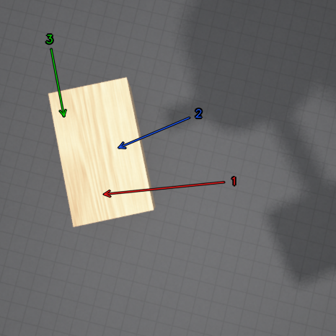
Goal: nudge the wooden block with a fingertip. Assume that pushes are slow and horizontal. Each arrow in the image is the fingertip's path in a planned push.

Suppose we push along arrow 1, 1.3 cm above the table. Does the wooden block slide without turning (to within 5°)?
No.
